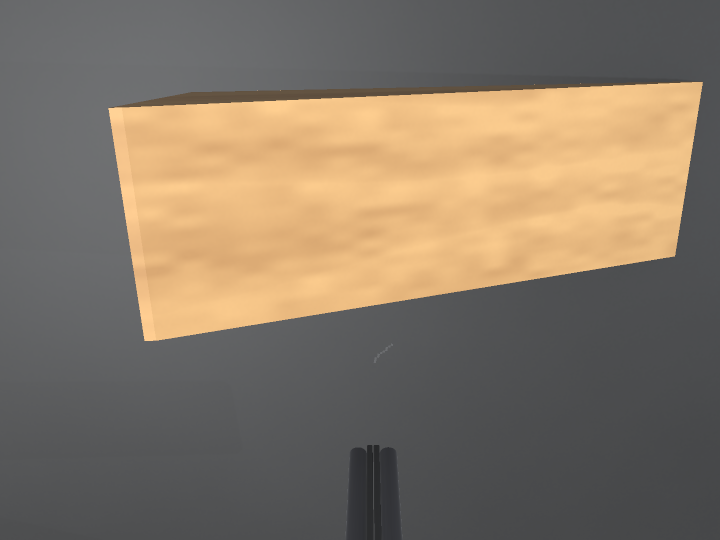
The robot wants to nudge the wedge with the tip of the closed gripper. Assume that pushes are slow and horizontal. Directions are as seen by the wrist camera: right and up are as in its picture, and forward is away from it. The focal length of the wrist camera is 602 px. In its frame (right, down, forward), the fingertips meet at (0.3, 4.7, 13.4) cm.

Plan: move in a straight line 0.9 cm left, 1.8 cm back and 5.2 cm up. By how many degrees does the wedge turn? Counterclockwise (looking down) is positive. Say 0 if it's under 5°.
-13
